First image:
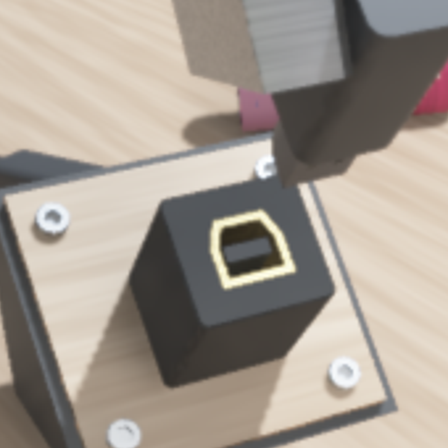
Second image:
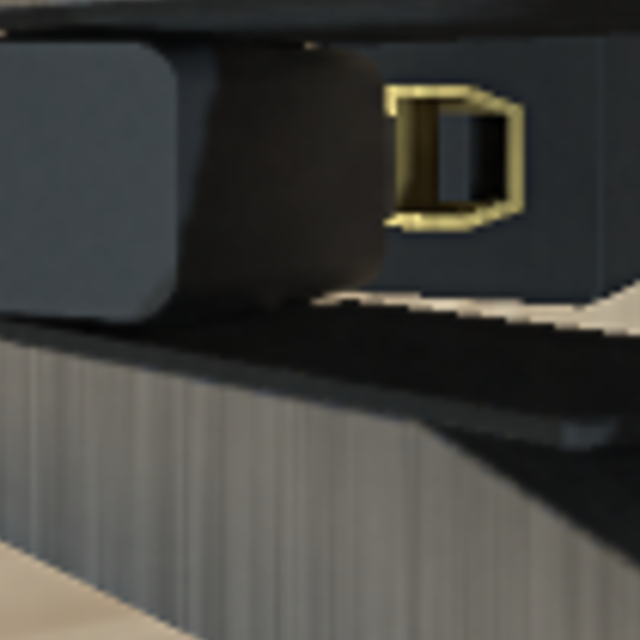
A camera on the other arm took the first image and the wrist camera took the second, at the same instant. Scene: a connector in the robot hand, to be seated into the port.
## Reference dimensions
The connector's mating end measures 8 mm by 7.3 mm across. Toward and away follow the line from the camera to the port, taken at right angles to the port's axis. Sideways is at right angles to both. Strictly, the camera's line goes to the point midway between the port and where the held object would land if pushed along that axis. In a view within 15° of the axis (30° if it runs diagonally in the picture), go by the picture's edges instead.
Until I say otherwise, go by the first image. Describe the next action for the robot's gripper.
It's lined up and straight, so slide it straight in.
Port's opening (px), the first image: (248, 247)
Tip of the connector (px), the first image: (303, 154)
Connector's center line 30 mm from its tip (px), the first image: (374, 34)
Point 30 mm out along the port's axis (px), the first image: (302, 157)
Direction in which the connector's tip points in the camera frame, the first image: [-0.33, 0.34, 0.88]
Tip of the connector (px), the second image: (332, 164)
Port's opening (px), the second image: (451, 156)
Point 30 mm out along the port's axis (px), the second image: (332, 163)
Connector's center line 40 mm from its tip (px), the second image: (56, 178)
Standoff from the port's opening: 30.5 mm
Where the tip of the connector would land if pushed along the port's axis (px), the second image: (452, 157)
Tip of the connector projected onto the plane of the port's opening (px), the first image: (248, 247)
